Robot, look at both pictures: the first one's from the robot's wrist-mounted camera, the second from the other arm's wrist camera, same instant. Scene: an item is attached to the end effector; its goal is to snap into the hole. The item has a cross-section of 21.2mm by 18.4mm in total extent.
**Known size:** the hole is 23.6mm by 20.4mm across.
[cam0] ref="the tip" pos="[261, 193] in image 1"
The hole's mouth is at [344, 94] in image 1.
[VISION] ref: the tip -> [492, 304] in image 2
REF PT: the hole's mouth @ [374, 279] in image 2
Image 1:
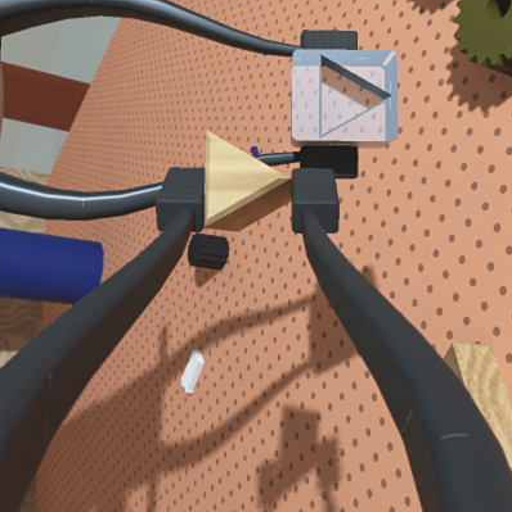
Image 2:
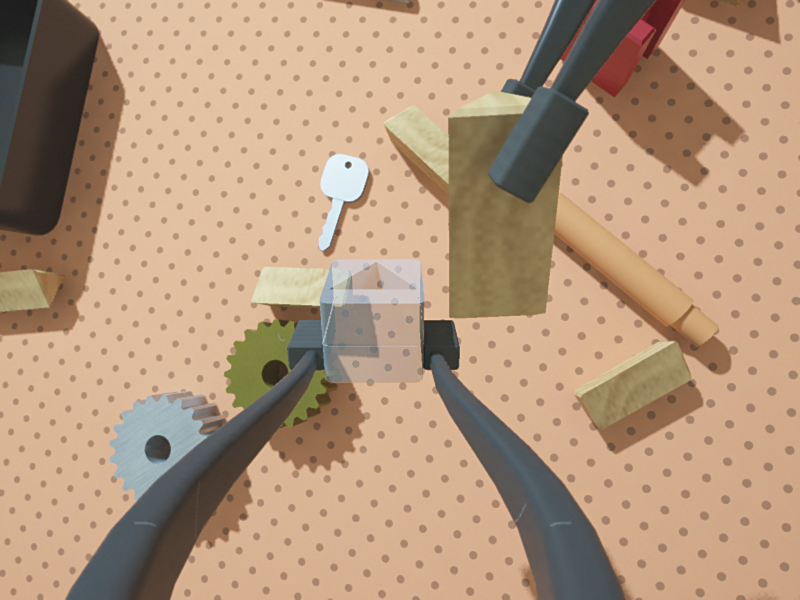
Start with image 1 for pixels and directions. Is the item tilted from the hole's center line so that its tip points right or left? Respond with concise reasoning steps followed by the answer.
Tip at [261, 193]
30 mm back along its center line: [243, 184]
If it were straight, that would be at [257, 191]
The difference has a component of 14.0 px left
At about 4.27 px/mm, that's 14.0 / 4.27 = 3.3 mm
Its back end leans asin(3.3 / 30) = 6° that way, so its tip points right
Answer: right
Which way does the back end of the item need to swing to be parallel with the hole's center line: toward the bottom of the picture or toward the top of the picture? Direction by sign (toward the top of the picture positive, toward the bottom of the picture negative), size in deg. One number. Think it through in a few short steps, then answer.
Tip at [261, 193]
30 mm back along its center line: [243, 184]
If it were straight, that would be at [257, 191]
The difference has a component of 7.0 px toward the top of the picture
At about 4.28 px/mm, that's 7.0 / 4.28 = 1.6 mm
Its back end leans asin(1.6 / 30) = 3° that way, so its tip points toward the bottom of the picture
Answer: -3
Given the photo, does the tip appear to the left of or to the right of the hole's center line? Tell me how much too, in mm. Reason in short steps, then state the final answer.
Tip at [261, 193], hole at [344, 94]
Gap along the axis ≈ 3.6 mm
Pushed straight in, it lands at [261, 193]
Its miss has a component of 83.5 px left
Scale that way ≈ 3.51 px/mm
Offset = 83.5 / 3.51 = 23.8 mm
Answer: 23.8 mm left
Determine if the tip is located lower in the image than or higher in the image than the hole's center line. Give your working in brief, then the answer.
Tip at [261, 193], hole at [344, 94]
Gap along the axis ≈ 3.6 mm
Pushed straight in, it lands at [261, 193]
Its miss has a component of 98.8 px toward the bottom of the picture
Scale that way ≈ 3.48 px/mm
Offset = 98.8 / 3.48 = 28.4 mm
Answer: lower
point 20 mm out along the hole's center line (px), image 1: [352, 82]
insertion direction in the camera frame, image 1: [0.02, 0.12, 0.99]
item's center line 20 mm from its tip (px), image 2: [496, 225]
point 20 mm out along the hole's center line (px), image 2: [372, 208]
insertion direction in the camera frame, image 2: [0.00, 0.90, 0.43]
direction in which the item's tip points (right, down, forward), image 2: [0.05, 0.85, 0.52]
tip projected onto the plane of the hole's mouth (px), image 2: [491, 318]
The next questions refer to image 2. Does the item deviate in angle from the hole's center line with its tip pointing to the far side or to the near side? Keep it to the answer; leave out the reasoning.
far side
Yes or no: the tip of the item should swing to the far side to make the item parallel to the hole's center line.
no
